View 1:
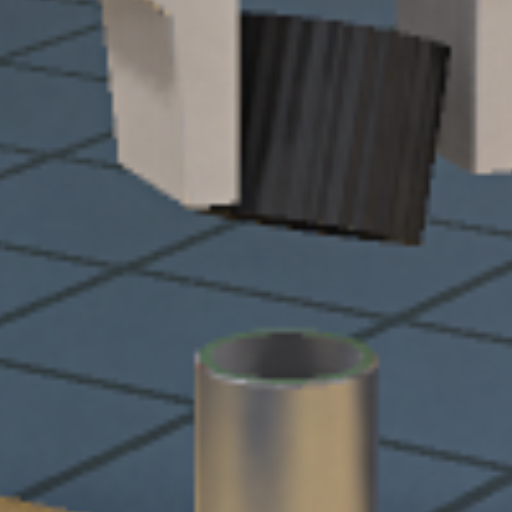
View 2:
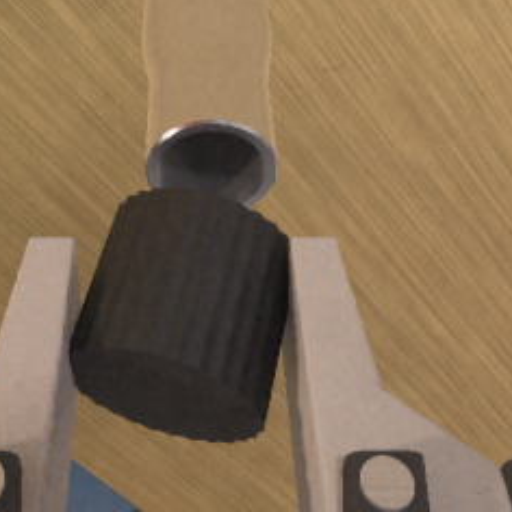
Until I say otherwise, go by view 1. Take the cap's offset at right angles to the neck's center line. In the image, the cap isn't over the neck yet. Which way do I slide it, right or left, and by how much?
Left, 1.7 mm
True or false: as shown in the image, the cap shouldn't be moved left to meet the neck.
False
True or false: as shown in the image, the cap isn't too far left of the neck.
True
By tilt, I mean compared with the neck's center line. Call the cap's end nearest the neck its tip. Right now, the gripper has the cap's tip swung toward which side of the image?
Left
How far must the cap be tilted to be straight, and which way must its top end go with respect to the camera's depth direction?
19 degrees, top end toward the camera
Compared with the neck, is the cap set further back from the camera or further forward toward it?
Further forward
